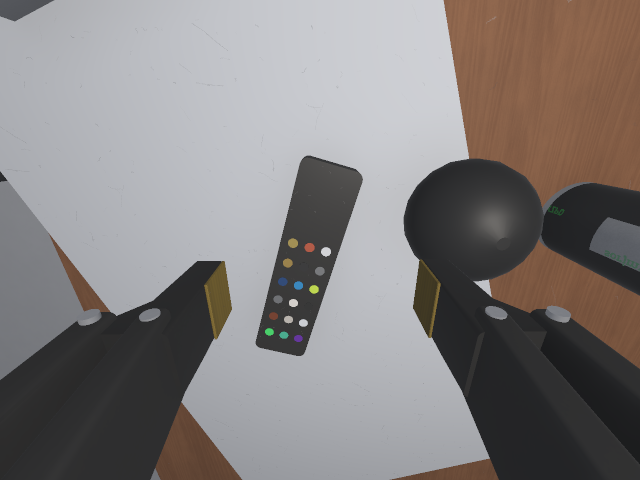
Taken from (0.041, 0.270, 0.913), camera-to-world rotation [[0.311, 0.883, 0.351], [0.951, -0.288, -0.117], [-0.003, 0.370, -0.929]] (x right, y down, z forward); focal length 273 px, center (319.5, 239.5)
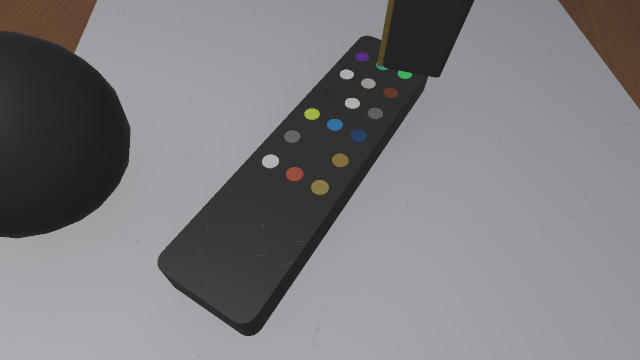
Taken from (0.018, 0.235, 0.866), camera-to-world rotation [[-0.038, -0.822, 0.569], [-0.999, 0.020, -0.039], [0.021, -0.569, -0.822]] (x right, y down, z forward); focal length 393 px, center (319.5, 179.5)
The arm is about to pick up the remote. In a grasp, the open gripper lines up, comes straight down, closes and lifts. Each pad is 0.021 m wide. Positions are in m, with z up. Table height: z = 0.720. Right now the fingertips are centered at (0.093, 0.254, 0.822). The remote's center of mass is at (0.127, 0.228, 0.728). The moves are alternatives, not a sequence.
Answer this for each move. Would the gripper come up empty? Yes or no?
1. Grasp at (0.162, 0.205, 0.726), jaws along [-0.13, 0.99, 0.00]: Yes
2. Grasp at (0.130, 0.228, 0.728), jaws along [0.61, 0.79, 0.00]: No
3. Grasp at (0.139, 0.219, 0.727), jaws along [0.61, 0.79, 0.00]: No
